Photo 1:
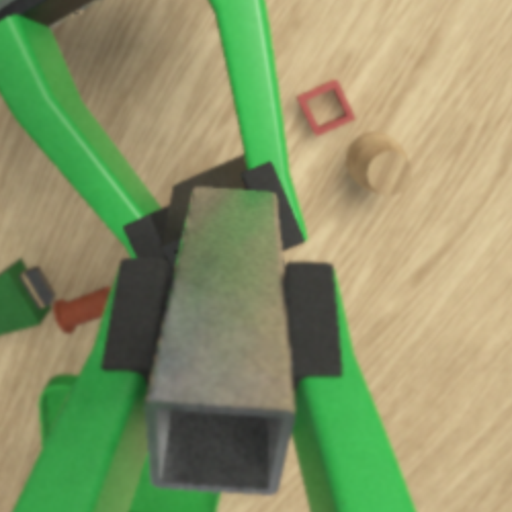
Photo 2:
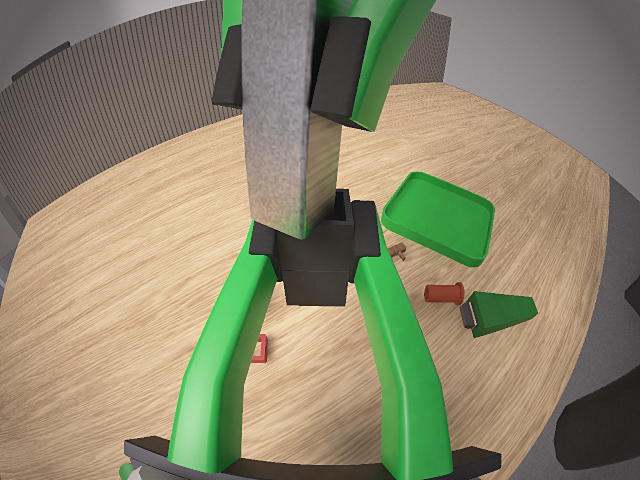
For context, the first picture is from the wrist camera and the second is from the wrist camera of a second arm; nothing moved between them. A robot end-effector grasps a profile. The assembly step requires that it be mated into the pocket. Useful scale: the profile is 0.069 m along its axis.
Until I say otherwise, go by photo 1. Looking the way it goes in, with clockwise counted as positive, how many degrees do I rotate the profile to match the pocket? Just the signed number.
-28
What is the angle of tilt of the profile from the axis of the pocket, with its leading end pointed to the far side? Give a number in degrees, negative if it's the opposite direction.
-1
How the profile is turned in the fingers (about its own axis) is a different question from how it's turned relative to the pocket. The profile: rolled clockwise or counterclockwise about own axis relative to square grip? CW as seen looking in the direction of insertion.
Clockwise
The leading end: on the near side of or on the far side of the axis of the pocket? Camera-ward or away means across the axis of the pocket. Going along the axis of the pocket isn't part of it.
Near side
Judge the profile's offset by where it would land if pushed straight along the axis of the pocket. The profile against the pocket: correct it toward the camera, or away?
away
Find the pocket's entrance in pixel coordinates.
[227, 267]
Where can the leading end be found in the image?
[232, 226]
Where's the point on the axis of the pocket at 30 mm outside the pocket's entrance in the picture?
[229, 337]
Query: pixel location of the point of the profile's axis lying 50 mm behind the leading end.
[222, 365]
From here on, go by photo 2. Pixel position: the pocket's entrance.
[316, 204]
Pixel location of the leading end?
[293, 213]
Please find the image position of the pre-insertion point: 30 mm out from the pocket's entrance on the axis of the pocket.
[315, 122]
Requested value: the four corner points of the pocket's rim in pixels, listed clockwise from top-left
[290, 190], [343, 191], [346, 220], [283, 220]
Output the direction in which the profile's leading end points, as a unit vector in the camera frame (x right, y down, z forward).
[-0.06, 0.78, 0.63]
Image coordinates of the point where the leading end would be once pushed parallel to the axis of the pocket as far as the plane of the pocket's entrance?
[293, 222]
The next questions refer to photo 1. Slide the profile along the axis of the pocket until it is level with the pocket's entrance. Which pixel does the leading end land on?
[231, 220]
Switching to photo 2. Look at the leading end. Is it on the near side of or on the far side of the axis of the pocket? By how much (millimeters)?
Near side, 11.3 mm
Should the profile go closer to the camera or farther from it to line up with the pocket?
Farther
